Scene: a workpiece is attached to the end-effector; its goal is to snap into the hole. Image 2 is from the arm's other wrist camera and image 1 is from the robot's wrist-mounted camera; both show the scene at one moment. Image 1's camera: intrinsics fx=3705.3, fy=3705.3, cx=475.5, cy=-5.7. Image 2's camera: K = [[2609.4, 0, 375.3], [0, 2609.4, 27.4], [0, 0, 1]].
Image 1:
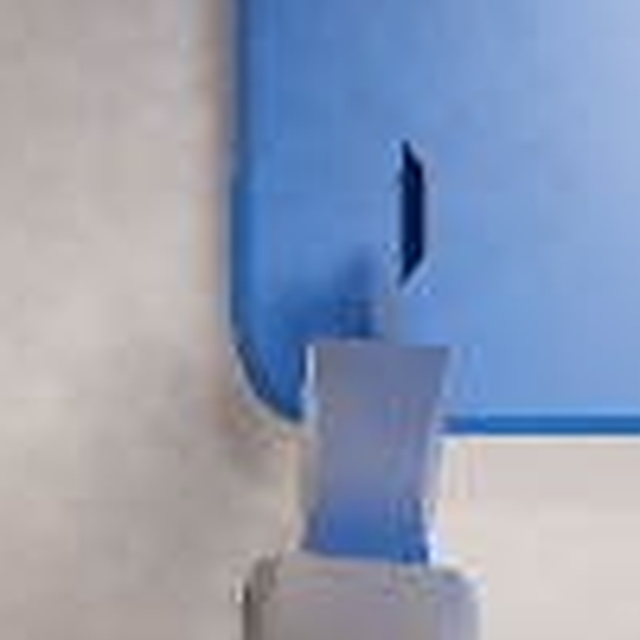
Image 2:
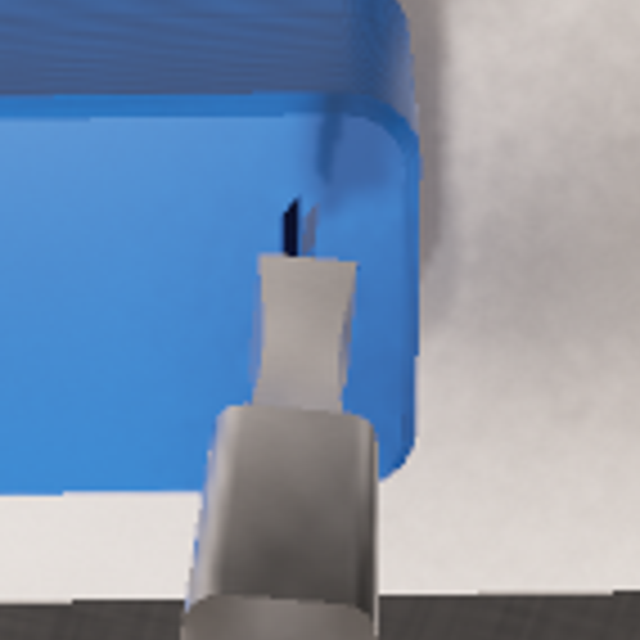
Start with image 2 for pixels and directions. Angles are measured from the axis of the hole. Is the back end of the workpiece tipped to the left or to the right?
left

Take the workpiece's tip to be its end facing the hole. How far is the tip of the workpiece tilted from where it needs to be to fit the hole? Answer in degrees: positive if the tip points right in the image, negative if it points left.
+2°

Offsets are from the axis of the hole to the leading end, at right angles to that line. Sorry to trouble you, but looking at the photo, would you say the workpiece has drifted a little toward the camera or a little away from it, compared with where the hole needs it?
toward

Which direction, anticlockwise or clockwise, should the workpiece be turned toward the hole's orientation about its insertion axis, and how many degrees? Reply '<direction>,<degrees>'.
anticlockwise,5

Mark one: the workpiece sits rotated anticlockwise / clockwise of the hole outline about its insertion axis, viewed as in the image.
clockwise

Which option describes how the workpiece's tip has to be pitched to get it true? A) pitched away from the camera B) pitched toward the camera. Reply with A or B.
B

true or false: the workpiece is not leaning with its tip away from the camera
false

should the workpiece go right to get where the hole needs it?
no

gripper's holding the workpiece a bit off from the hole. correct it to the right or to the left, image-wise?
to the left

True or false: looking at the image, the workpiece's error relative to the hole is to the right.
True
